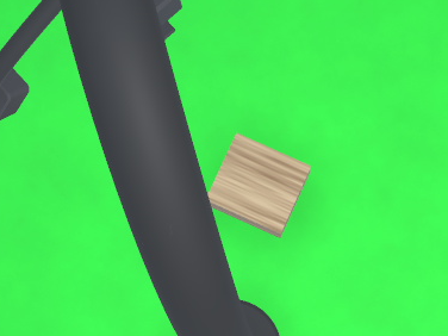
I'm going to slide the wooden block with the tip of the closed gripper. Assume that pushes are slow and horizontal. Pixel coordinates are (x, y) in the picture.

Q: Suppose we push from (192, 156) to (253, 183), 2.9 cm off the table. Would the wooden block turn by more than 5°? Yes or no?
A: No
